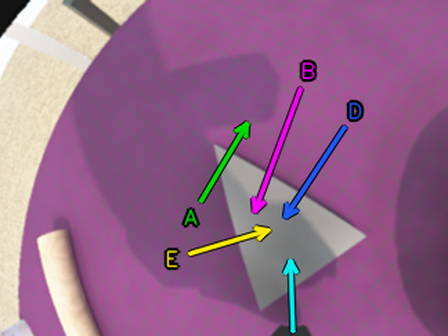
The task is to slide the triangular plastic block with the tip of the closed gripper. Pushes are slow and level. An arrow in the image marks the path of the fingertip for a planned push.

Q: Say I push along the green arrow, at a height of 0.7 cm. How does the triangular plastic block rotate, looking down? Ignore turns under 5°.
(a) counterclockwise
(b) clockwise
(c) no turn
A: b
